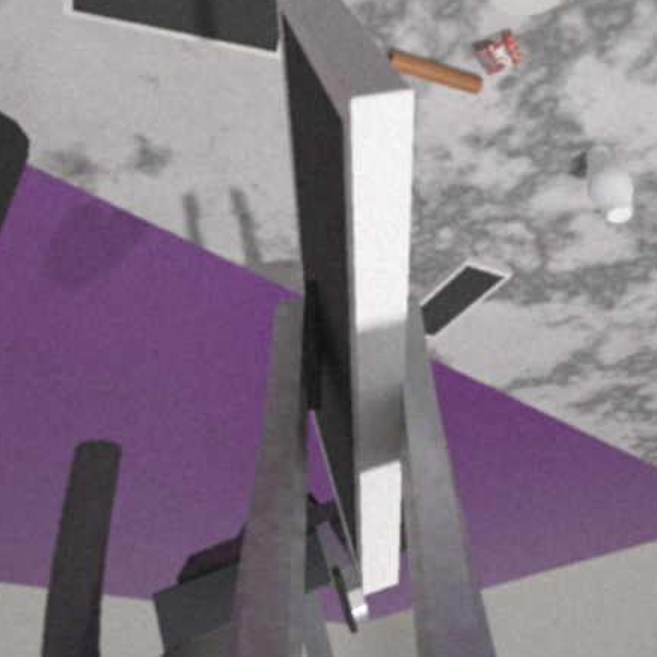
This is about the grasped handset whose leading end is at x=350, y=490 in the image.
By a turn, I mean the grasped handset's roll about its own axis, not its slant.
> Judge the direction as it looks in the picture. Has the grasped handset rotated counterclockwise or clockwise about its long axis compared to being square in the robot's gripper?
counterclockwise
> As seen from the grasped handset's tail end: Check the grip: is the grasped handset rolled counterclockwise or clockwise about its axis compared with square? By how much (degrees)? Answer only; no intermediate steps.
counterclockwise, 14°
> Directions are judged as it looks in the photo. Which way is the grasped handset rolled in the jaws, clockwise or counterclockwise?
counterclockwise
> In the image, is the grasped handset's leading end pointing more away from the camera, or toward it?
away
